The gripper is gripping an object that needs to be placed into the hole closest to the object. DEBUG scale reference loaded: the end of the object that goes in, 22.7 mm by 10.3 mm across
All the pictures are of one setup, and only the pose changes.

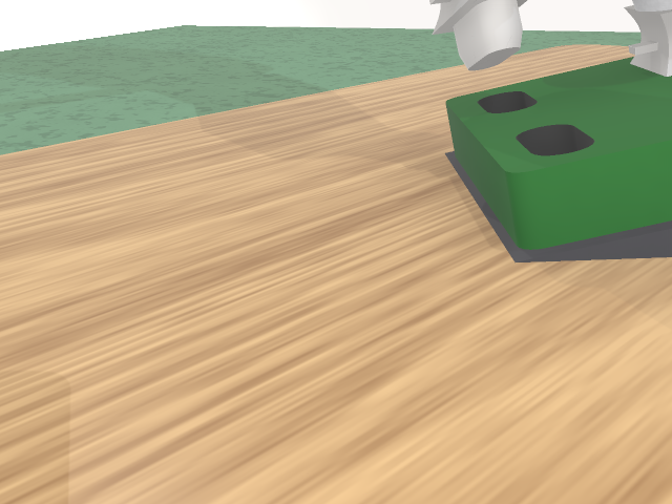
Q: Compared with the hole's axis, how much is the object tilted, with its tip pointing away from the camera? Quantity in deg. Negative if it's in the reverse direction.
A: -20.3

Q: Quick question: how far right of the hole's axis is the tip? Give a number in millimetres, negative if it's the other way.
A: -1
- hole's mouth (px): (506, 101)
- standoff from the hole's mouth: 11 mm

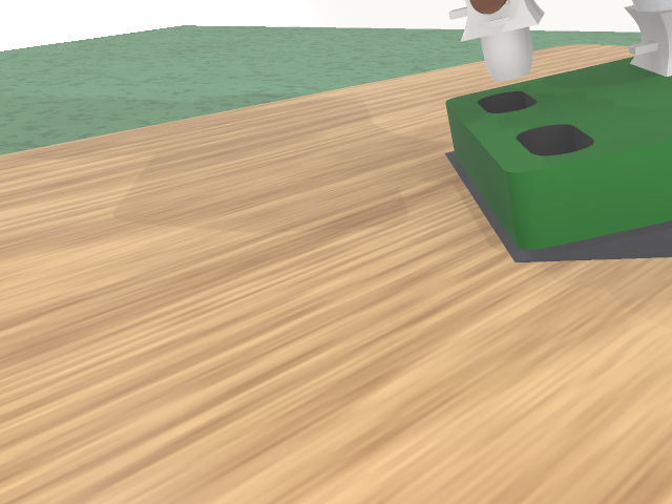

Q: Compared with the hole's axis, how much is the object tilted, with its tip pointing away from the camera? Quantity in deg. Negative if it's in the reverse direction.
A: -1.8

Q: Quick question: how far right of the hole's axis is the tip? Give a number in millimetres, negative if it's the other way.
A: 3
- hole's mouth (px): (506, 101)
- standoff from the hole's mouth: 7 mm

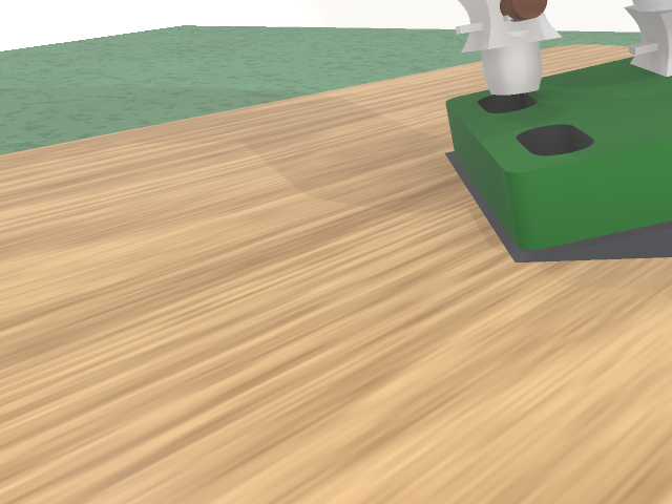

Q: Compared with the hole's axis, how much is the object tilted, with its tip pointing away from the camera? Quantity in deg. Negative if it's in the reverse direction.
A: -7.6

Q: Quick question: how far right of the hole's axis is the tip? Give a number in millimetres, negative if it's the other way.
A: 2
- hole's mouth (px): (506, 101)
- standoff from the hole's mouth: 2 mm

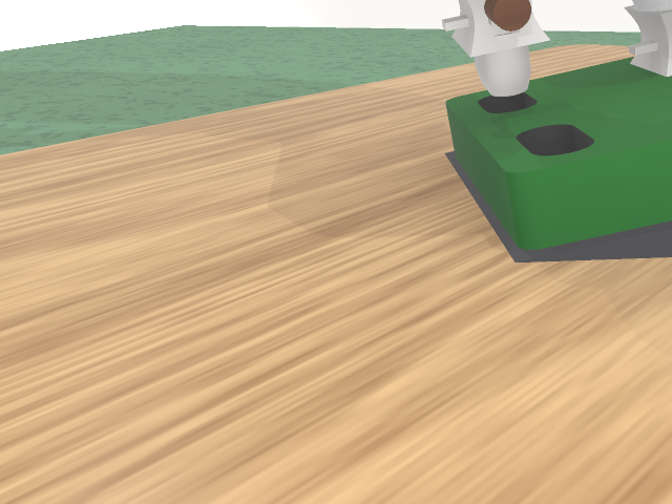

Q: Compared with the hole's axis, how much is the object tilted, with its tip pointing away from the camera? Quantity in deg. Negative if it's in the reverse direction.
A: 4.9

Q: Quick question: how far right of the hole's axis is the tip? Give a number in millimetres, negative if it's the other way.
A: 0
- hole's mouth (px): (506, 101)
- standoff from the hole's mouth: 5 mm

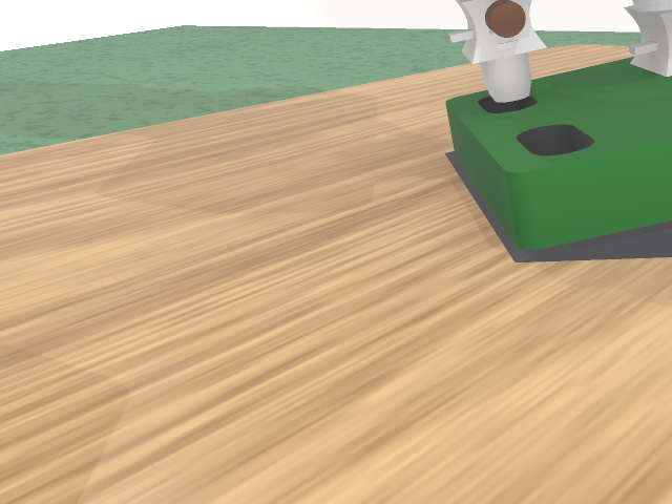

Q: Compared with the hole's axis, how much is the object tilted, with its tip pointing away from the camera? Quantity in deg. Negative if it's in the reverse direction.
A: 0.0

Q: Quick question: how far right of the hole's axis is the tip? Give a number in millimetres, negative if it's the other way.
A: 1
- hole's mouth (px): (506, 101)
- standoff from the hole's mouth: 1 mm

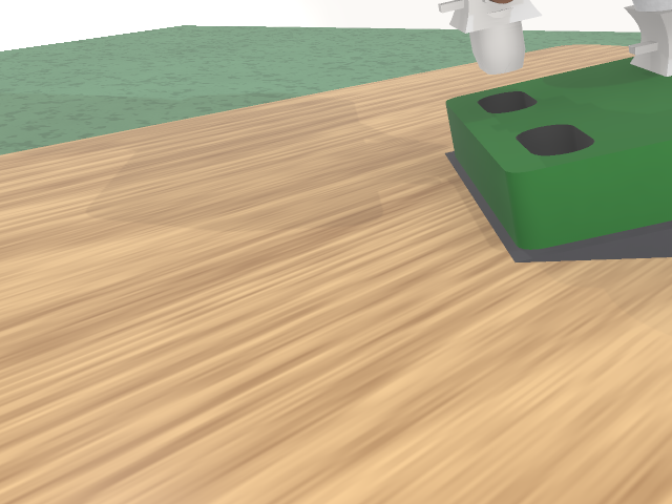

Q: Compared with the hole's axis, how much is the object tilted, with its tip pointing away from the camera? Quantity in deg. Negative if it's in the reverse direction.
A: 0.0

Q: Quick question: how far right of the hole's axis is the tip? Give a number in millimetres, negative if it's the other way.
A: 0
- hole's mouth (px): (506, 101)
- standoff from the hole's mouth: 9 mm

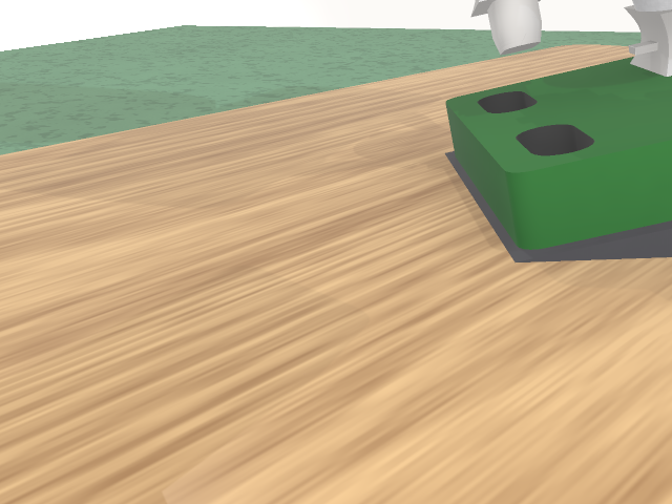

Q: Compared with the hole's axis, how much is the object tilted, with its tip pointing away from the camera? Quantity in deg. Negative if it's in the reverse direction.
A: -12.6

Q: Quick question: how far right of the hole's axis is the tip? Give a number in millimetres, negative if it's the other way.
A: 5
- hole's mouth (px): (506, 101)
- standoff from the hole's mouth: 12 mm

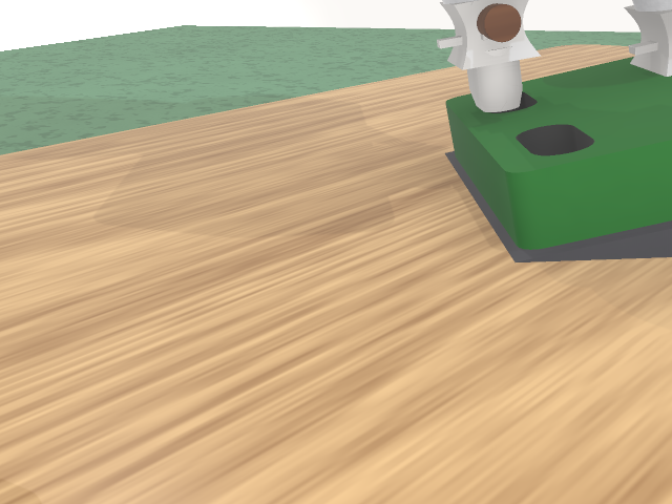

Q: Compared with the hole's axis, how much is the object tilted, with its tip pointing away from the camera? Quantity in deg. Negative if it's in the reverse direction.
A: -2.4

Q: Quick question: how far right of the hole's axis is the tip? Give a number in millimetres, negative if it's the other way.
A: -2
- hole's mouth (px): (506, 101)
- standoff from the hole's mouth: 1 mm
